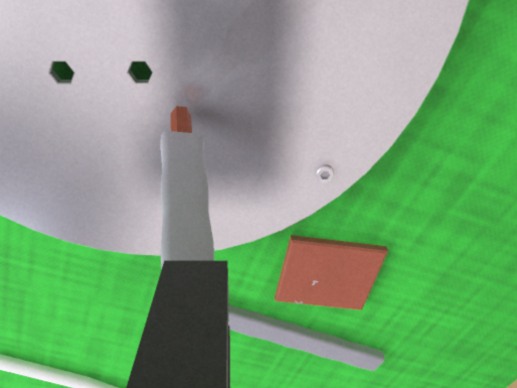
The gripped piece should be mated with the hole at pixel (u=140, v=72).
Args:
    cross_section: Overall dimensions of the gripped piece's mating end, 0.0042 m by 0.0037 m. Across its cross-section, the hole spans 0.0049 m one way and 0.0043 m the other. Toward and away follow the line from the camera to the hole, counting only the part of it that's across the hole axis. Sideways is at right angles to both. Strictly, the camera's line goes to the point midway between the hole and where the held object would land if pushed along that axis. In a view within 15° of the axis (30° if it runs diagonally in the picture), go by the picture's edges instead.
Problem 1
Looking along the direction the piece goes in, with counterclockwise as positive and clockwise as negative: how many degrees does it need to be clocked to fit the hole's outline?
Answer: 10°
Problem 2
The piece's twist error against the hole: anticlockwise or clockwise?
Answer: The twist error is clockwise.
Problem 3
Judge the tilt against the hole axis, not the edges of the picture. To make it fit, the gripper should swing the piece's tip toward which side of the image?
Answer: Right
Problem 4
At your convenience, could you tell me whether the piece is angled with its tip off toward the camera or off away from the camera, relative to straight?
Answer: Toward
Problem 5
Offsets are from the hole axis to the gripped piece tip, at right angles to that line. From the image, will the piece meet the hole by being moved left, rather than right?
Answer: Yes
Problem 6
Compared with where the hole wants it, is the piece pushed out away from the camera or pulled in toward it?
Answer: Pushed out
